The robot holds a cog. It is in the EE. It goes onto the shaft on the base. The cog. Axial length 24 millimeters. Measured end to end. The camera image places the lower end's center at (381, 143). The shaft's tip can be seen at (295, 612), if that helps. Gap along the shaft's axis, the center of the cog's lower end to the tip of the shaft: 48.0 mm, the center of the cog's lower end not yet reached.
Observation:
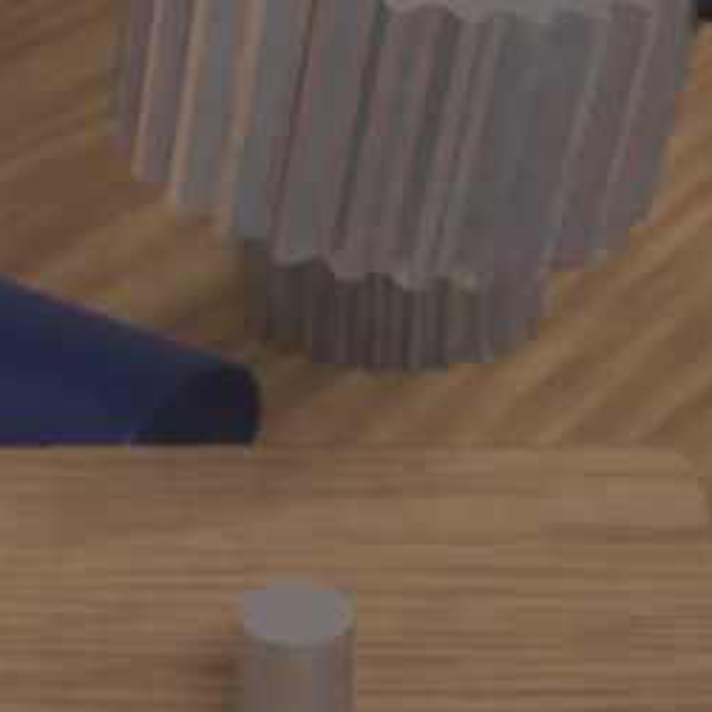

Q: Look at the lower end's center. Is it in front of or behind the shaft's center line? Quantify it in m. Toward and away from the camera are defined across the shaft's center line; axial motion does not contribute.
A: behind, 0.0022 m
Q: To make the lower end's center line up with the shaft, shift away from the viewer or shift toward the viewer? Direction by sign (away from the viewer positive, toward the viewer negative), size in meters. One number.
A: -0.0022
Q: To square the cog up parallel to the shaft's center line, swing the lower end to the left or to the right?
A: right
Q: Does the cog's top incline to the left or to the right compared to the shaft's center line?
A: right
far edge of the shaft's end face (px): (297, 581)
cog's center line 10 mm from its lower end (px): (402, 39)
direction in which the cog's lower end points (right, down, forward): [-0.12, 0.74, 0.66]
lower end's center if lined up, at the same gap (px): (300, 153)
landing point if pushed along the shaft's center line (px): (368, 601)
